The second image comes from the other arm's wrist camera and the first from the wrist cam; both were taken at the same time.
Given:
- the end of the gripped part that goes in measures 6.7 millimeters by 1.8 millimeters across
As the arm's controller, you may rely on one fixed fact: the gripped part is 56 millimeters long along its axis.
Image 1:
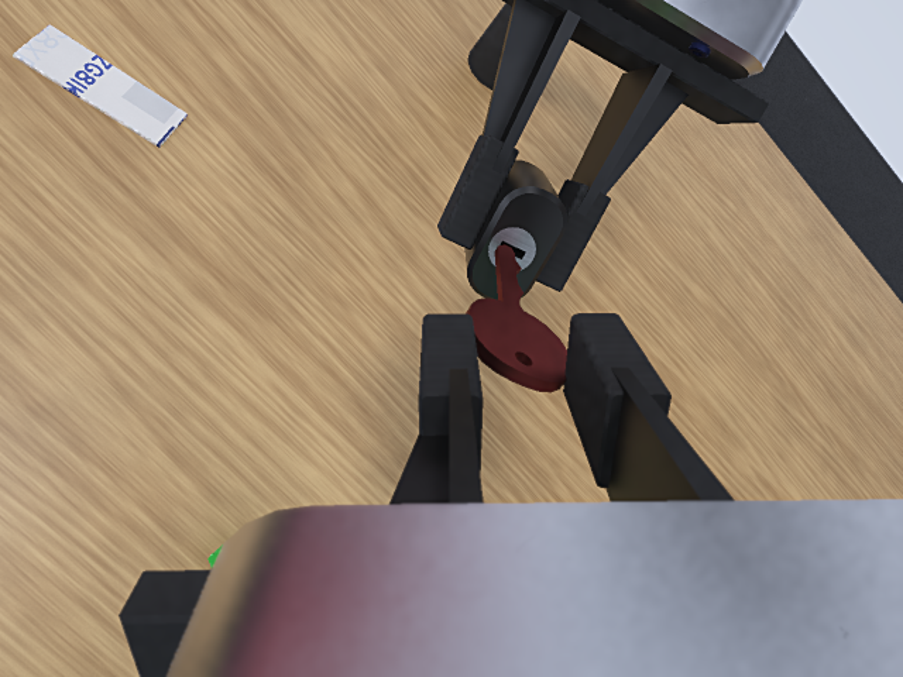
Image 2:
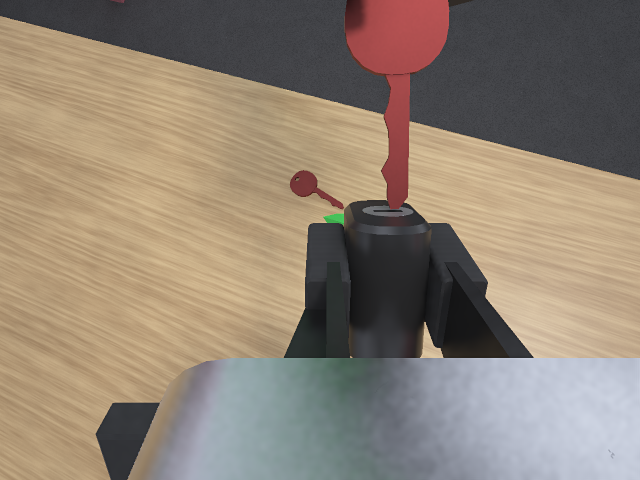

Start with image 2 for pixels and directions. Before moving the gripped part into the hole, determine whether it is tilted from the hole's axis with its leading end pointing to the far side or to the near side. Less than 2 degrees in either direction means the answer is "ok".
Near side
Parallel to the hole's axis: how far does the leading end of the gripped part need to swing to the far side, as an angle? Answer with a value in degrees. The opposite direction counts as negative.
+6
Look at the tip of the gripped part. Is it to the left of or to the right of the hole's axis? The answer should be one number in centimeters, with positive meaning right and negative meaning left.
+0.15
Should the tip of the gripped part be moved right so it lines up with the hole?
No
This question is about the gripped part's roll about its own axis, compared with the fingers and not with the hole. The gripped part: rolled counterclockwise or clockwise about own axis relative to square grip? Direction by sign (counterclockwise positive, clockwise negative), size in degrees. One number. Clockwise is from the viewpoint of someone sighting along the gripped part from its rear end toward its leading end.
-27
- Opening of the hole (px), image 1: (512, 250)
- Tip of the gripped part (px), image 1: (506, 249)
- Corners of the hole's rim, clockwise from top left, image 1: (502, 240), (526, 252), (521, 259), (497, 248)
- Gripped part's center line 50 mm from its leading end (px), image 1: (519, 360)
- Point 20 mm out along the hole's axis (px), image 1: (520, 279)
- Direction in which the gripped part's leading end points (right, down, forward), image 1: [0.02, -0.56, 0.83]
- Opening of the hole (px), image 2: (387, 210)
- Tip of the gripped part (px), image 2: (393, 208)
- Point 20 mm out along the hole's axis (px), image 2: (391, 129)
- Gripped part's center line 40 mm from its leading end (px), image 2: (395, 40)
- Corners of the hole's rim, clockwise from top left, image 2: (372, 209), (401, 209), (403, 211), (373, 211)
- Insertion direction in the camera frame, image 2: [0.00, 0.96, 0.28]
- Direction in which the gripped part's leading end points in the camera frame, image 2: [0.02, 0.99, 0.17]
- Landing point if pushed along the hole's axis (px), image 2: (393, 210)
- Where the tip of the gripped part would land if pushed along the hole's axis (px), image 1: (506, 248)
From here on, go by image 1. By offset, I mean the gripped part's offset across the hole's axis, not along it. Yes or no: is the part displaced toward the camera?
Yes
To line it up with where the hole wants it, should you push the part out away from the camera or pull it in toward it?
Push out
